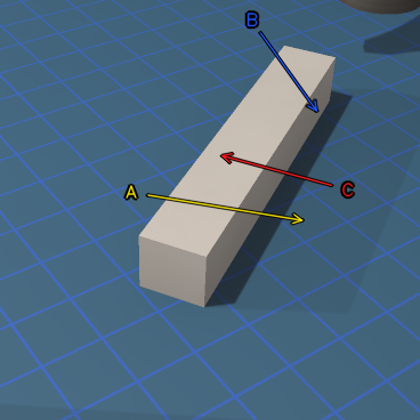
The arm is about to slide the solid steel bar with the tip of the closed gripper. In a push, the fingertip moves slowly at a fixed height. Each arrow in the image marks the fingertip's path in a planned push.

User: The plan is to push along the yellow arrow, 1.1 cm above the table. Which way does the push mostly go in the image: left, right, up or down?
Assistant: right

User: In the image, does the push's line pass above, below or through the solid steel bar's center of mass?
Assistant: Below it

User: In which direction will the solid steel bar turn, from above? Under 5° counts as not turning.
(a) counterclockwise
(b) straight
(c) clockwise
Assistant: a
